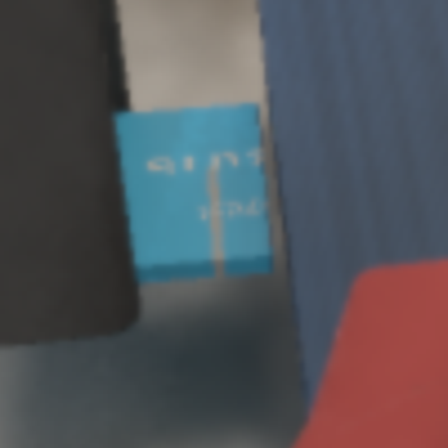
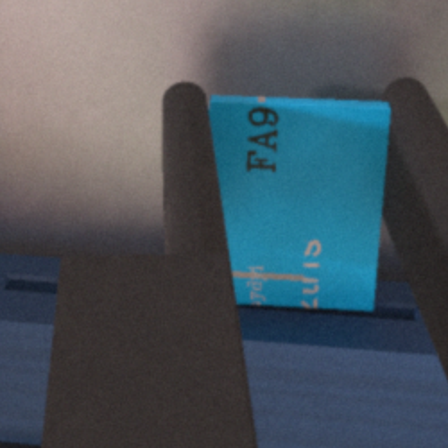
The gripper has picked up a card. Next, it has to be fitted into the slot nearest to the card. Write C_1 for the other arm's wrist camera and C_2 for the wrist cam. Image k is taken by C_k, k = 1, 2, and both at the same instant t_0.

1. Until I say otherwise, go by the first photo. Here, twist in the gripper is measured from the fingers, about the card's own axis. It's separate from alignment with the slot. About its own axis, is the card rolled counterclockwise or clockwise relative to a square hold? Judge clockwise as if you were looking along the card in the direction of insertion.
Clockwise

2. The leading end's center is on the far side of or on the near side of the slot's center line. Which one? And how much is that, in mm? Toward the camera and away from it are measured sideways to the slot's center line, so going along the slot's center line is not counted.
Near side, 5 mm

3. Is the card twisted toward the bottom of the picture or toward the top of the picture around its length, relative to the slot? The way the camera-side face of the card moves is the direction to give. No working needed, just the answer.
Up
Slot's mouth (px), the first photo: (276, 163)
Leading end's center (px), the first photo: (266, 184)
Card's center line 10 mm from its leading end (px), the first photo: (162, 192)
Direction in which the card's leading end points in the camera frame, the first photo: [0.99, -0.08, 0.13]
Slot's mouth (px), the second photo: (325, 305)
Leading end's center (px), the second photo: (288, 303)
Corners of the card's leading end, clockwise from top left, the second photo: (206, 294), (371, 303), (372, 311), (205, 302)
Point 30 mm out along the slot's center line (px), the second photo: (335, 117)
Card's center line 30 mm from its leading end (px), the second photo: (298, 114)
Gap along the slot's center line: 1 mm
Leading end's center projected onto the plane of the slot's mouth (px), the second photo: (288, 310)
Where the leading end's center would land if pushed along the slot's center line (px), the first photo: (279, 182)
